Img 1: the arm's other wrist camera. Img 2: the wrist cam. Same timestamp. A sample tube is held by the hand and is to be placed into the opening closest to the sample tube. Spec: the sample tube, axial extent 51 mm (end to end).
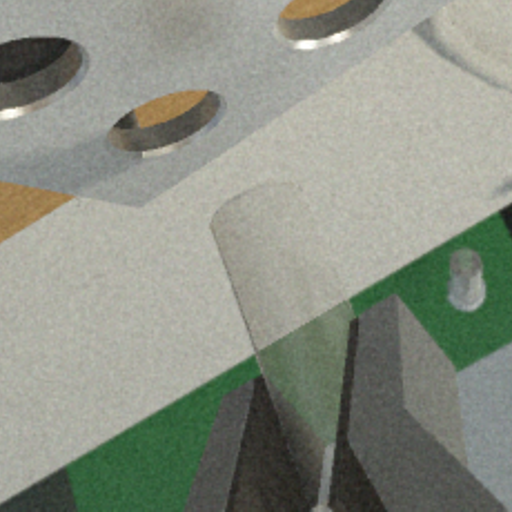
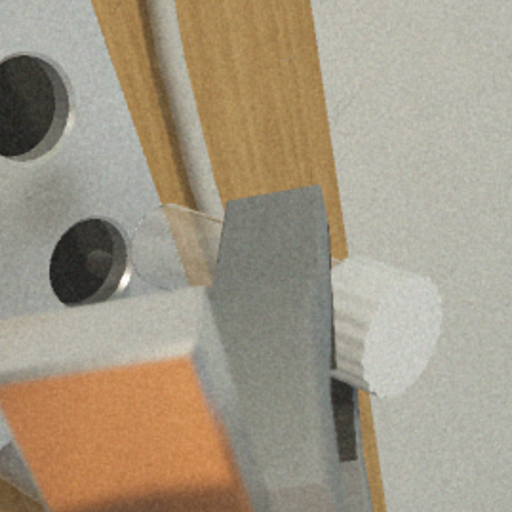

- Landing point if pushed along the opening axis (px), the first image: x=219, y=111
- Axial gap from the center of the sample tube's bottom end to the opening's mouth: 15.6 mm
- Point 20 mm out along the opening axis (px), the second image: x=165, y=296
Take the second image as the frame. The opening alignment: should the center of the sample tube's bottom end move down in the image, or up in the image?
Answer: Down
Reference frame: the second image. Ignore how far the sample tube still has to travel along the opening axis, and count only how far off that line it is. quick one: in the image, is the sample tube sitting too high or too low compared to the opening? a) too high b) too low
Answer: a
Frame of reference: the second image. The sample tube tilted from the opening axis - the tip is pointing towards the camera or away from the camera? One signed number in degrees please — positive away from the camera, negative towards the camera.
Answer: 0
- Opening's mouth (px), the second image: x=92, y=266
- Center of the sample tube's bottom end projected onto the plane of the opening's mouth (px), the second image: x=104, y=222
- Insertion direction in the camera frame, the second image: [-0.73, -0.30, 0.62]
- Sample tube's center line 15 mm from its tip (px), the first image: x=293, y=301
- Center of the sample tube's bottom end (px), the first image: x=255, y=204
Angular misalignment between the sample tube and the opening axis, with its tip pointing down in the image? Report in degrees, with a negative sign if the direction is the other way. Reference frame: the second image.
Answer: 0
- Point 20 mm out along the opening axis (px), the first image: x=212, y=249
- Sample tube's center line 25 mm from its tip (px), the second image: x=267, y=285
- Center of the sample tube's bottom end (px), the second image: x=161, y=244
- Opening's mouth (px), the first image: x=166, y=125
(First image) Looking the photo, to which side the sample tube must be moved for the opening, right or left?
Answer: Left
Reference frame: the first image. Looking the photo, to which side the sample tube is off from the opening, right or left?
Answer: Right
